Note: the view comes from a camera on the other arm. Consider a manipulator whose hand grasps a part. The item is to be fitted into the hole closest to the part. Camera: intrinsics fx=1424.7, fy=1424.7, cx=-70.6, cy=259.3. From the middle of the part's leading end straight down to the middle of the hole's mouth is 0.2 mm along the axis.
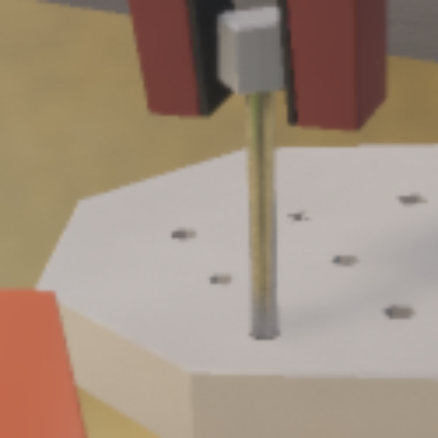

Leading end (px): [264, 332]
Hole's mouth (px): [264, 333]
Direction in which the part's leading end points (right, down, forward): [0.11, 0.92, 0.38]
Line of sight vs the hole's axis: 64 deg
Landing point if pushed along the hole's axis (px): [264, 333]
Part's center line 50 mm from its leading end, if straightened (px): [255, 39]
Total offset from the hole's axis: 0.0 mm
